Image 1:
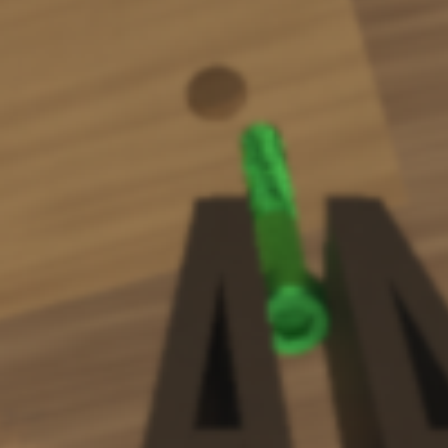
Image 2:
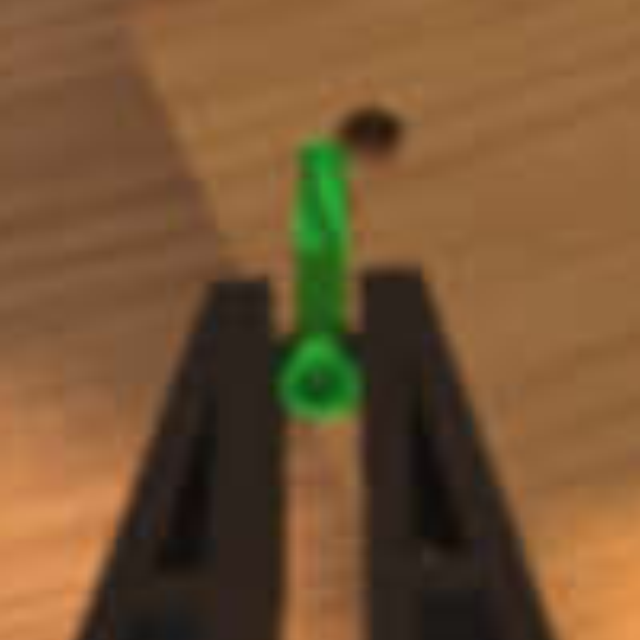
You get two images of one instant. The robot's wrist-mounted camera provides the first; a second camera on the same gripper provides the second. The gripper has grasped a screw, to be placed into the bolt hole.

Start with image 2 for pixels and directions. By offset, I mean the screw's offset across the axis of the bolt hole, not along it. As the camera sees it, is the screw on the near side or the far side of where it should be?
the near side
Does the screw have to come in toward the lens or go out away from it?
out
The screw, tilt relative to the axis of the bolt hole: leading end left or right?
Left
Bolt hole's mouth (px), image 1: x=216, y=93
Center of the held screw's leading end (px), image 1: x=260, y=140
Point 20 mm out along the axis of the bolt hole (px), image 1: x=250, y=249
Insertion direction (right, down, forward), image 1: [-0.03, -0.29, 0.96]
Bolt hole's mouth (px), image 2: x=370, y=138
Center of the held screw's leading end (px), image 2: x=322, y=159
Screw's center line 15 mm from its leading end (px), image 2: x=321, y=312
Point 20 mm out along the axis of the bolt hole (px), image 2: x=363, y=347
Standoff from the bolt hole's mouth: 4.1 mm
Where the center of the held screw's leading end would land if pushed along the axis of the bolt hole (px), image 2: x=324, y=120
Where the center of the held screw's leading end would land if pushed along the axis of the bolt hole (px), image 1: x=253, y=111
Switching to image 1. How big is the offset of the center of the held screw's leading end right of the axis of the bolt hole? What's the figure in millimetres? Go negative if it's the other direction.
2.2
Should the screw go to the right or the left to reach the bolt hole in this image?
The left
